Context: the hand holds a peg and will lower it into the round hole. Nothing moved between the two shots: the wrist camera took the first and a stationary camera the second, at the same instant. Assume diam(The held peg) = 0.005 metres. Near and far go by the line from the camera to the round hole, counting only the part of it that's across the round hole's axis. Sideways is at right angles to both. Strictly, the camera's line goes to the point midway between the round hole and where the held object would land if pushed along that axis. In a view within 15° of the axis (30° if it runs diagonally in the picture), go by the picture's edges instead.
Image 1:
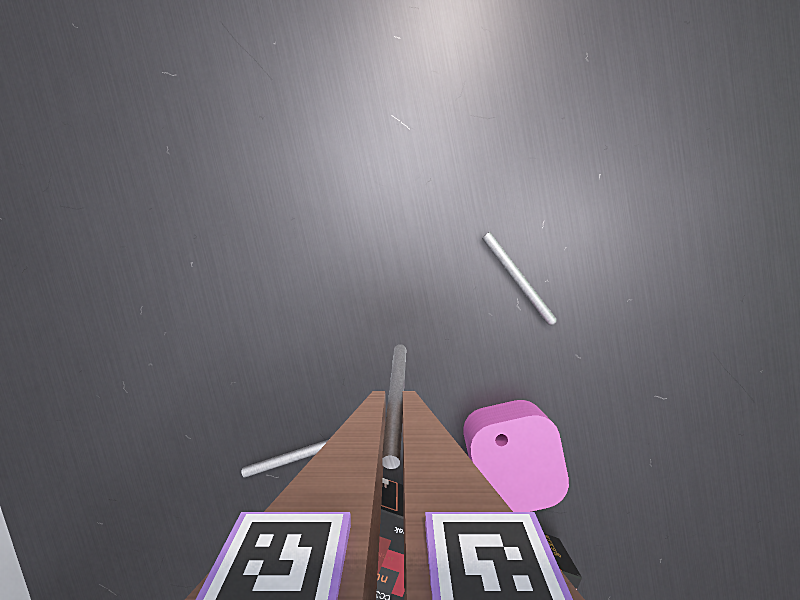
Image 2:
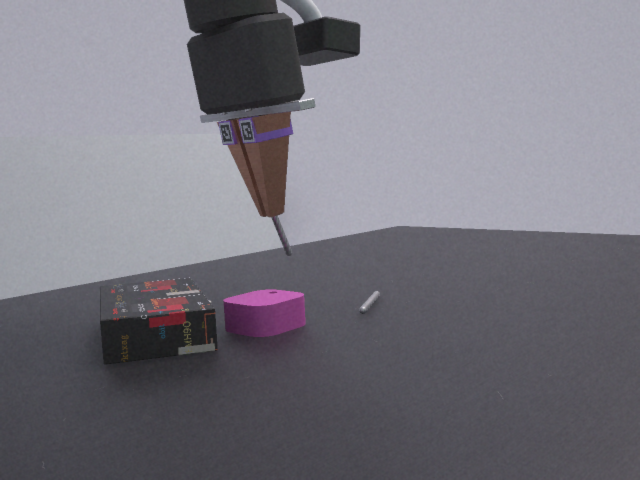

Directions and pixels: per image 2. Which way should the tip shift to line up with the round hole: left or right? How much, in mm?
13.3 mm left
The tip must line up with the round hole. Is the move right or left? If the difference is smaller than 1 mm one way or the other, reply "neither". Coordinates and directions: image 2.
Left
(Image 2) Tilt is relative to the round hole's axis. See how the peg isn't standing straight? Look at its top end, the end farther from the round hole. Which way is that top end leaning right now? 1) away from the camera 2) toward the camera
2
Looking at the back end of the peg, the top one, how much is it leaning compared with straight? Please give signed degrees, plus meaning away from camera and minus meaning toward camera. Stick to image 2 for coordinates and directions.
-9°
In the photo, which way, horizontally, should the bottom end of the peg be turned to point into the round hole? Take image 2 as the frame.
Left
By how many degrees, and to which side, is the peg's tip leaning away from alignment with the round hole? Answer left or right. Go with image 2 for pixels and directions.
18 degrees, right
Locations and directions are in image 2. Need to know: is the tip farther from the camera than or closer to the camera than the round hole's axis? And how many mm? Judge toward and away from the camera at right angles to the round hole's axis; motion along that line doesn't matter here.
64.0 mm farther
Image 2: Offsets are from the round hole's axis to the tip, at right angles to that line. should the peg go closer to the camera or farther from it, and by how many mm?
closer to the camera, 64.0 mm
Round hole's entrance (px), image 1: x=501, y=440
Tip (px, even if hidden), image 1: x=400, y=347
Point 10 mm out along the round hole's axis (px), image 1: x=508, y=451
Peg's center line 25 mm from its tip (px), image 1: x=396, y=387
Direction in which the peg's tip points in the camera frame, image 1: [0.05, -0.43, 0.90]
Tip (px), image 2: x=290, y=255
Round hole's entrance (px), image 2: x=273, y=292
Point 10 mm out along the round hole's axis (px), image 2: x=272, y=277
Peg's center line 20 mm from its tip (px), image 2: x=280, y=231
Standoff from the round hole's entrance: 14.7 mm
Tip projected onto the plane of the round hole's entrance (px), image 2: x=291, y=275
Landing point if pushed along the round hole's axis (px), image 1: x=400, y=340
